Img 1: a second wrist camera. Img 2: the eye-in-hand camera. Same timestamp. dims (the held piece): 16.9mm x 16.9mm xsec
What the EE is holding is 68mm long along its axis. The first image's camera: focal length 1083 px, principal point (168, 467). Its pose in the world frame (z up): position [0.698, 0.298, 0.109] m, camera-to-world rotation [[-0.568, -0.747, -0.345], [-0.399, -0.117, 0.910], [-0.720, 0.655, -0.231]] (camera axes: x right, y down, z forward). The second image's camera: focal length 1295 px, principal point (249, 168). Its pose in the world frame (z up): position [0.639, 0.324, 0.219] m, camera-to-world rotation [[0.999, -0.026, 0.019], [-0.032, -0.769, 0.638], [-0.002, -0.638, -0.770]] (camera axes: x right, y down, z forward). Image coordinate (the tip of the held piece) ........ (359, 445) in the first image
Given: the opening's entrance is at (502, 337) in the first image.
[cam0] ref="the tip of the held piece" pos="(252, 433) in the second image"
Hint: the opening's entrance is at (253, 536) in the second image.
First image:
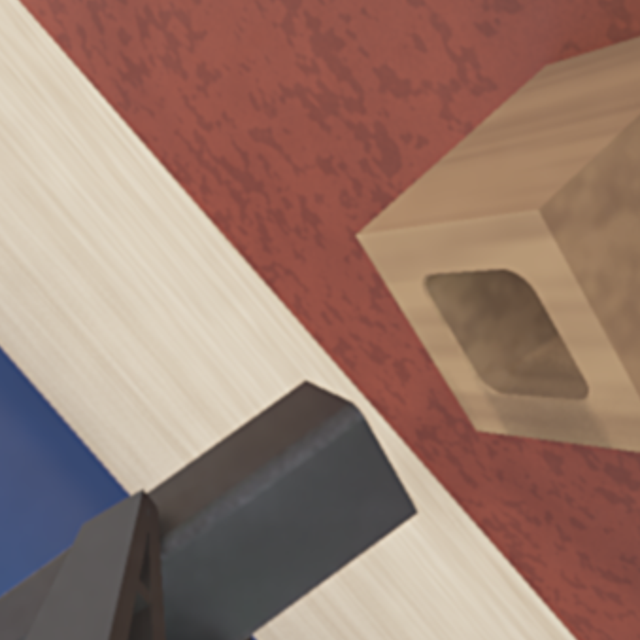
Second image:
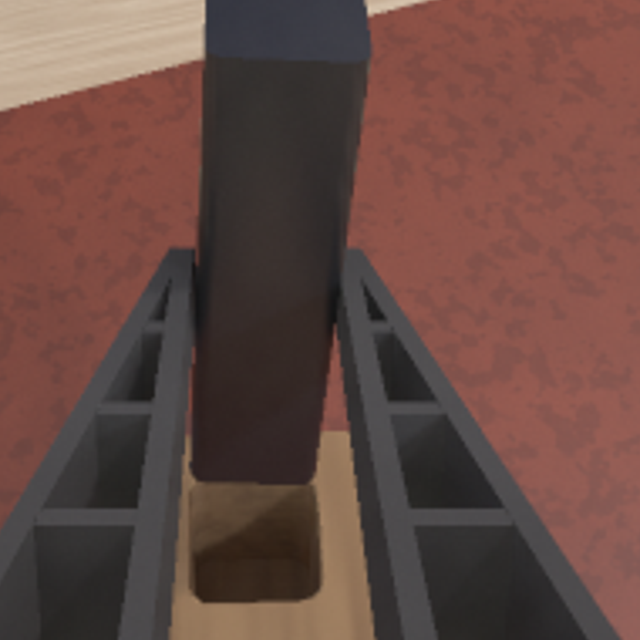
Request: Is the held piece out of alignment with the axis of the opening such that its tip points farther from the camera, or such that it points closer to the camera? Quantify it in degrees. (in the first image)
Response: closer, 8°
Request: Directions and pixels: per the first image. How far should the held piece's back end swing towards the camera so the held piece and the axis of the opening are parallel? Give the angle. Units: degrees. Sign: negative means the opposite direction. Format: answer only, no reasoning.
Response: +8
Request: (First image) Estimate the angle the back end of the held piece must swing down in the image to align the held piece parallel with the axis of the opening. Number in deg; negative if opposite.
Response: +8
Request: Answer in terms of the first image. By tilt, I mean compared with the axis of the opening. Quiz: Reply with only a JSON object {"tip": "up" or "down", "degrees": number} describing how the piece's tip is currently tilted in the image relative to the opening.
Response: {"tip": "down", "degrees": 8}
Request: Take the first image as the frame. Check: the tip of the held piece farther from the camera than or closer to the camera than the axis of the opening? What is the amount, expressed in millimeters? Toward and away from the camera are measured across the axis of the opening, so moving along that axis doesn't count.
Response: farther, 5.0 mm
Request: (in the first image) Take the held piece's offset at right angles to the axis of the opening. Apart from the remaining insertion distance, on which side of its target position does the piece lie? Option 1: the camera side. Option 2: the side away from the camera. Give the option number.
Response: 2
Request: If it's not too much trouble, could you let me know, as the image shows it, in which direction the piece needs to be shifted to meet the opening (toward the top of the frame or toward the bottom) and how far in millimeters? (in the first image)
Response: Toward the bottom of the frame, 2.6 mm
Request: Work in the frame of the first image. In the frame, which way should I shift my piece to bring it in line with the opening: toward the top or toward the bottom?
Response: bottom
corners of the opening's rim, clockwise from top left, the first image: (415, 277), (521, 269), (596, 403), (486, 394)
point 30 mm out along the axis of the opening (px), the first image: (333, 501)
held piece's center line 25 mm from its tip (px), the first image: (193, 565)
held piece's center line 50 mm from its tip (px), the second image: (275, 148)
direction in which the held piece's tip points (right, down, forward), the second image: [-0.05, 0.77, 0.64]
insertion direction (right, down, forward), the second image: [0.00, 0.64, 0.77]
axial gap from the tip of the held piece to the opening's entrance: 21.0 mm
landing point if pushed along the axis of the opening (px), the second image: (252, 500)
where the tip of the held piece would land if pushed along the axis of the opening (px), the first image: (472, 337)
